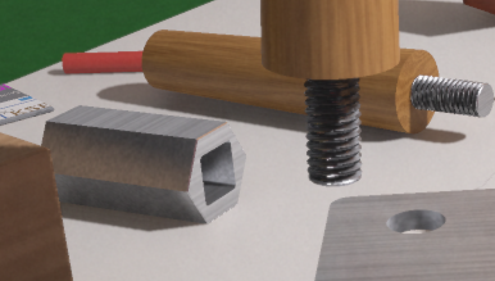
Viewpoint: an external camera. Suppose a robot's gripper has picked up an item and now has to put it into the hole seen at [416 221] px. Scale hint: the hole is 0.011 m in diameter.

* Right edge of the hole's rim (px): (445, 218)
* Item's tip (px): (334, 177)

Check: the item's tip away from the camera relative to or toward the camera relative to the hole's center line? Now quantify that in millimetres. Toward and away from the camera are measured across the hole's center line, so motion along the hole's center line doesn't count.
Toward, 3.0 mm
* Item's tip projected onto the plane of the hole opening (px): (340, 234)
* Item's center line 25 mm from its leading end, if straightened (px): (322, 43)
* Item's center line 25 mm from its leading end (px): (330, 42)
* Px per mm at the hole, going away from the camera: 2.2
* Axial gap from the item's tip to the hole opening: 11.2 mm
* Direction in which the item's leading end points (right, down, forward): [0.00, 0.94, 0.34]
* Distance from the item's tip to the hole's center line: 14.4 mm
